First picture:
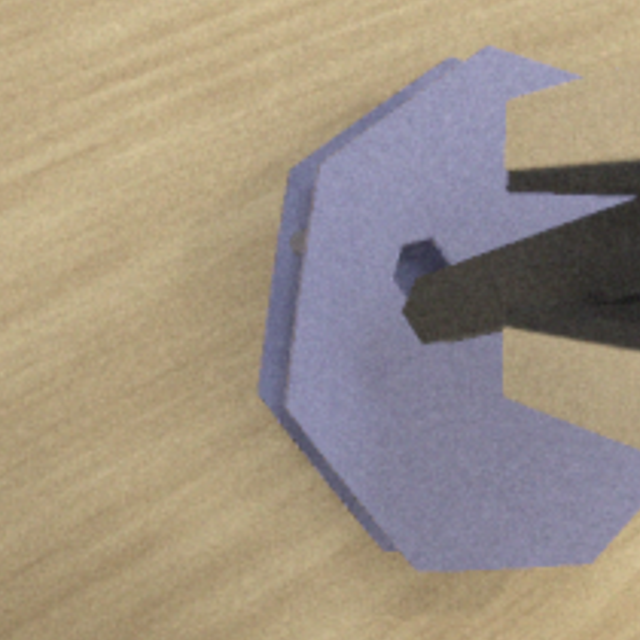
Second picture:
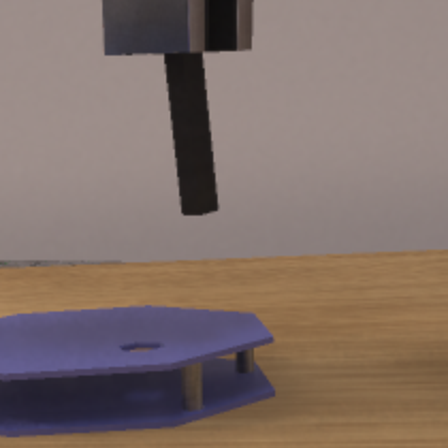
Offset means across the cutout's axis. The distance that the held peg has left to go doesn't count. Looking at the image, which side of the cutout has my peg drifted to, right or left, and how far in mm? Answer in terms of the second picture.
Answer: Right, 15.9 mm
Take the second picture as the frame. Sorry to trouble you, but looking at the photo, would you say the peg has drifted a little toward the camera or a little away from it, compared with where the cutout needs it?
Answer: toward
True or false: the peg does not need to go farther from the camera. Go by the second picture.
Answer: False
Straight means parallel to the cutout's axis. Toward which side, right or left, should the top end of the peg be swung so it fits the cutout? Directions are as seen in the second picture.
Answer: right
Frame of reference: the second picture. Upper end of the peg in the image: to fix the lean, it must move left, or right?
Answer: right
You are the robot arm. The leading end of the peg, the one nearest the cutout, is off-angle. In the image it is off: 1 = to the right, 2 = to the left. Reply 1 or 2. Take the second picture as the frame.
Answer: 1
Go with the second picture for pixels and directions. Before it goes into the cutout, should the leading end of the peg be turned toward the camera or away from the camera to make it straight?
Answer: toward
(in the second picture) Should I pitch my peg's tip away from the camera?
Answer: No.
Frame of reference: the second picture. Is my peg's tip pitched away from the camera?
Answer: Yes.
